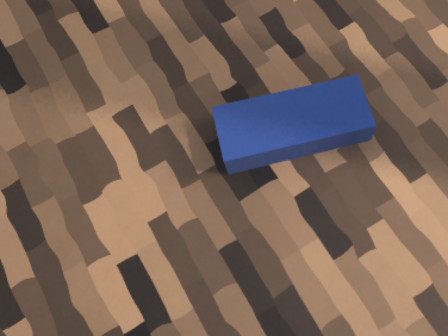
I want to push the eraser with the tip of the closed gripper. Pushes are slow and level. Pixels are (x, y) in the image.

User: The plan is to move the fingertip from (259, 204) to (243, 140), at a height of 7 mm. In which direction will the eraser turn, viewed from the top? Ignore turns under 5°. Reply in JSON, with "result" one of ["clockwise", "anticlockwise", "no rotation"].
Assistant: {"result": "clockwise"}
